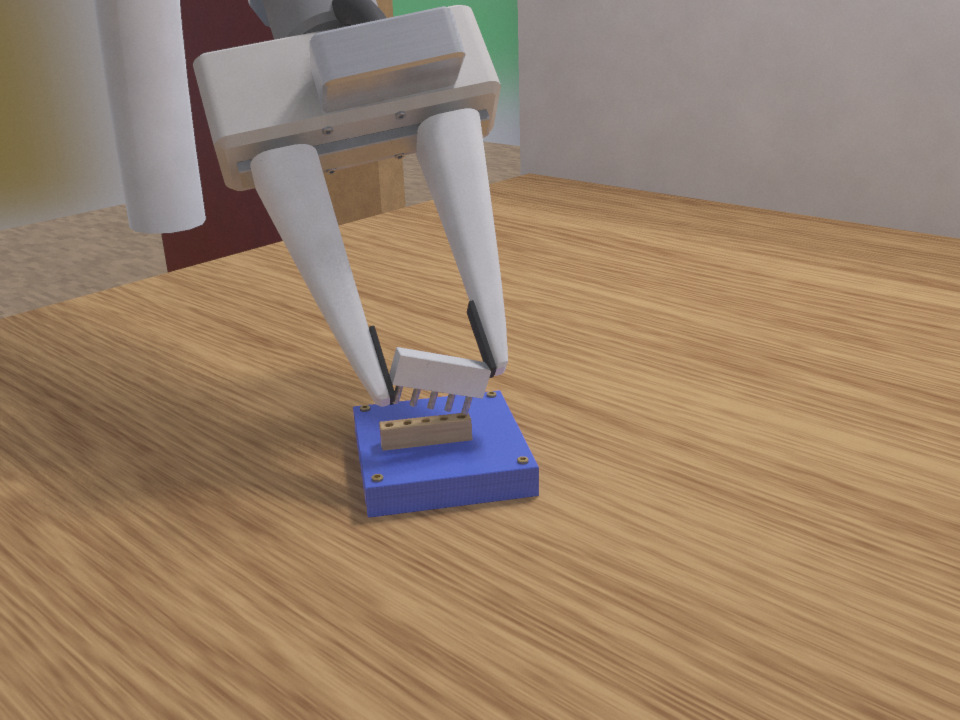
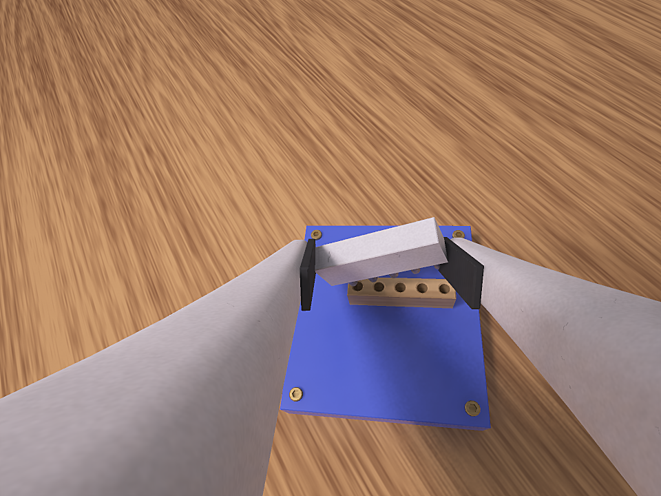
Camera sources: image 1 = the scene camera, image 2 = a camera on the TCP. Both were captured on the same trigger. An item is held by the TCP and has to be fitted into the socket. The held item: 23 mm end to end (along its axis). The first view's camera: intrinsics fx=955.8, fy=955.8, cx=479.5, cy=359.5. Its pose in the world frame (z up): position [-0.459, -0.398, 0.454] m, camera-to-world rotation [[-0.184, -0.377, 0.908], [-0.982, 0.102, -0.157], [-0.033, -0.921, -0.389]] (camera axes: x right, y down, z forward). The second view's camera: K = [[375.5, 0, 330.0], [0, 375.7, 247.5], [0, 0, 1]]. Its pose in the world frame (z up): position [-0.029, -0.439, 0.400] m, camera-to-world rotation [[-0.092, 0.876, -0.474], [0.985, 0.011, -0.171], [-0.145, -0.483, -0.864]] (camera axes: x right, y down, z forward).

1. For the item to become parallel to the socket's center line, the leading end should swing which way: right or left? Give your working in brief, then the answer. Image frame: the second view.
Leading end at (394, 274)
20 mm back along its center line: (374, 249)
If it were straight, that would be at (394, 247)
The difference has a component of 19.8 px left
At about 3.16 px/mm, that's 19.8 / 3.16 = 6.3 mm
Its rear end leans asin(6.3 / 20) = 18° that way, so its leading end points right
So: left

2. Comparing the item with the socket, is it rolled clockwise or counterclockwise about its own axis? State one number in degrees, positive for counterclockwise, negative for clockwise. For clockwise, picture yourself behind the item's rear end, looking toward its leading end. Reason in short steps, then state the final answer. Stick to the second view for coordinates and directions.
Across its leading end, its midline runs from (350, 283) to (443, 264)
Matched to the socket, that would run from (350, 279) to (443, 268)
So it's rolled about 5° counterclockwise
So: 5

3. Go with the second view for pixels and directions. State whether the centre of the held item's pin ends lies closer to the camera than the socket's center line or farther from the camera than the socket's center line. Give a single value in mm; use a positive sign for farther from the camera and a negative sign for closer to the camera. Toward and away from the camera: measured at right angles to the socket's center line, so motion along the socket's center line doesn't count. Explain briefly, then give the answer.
The second view: leading end at (394, 274), socket at (400, 286)
The first view: leading end at (430, 407), socket at (425, 420)
Let g be the gap along the axis, d the offset away from the second view's camera, and s the offset to the right in the second view
s ≈ -2.3 mm
In the second view it looks 4.5 mm out along the axis: 0.39 g + 0.92 d + 0.02 s = 4.5
In the first view it looks 5.2 mm out along the axis: 0.9 g - 0.44 d - 0.04 s = 5.2
Solving: g = 6.7 mm, d = 2.1 mm
So: 2.1
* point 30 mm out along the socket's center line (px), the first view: (421, 357)
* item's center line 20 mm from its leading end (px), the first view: (442, 365)
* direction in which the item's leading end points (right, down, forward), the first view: [-0.27, 0.91, 0.31]
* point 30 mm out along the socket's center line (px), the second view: (402, 248)
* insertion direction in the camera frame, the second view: [0.14, 0.48, 0.86]
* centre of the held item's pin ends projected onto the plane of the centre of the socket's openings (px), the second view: (394, 281)
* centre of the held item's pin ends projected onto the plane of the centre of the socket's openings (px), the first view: (431, 421)

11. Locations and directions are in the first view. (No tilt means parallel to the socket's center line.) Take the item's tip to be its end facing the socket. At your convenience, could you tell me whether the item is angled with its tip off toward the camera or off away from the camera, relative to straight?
Toward

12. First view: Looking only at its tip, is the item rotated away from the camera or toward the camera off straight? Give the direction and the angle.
Toward the camera, 3°
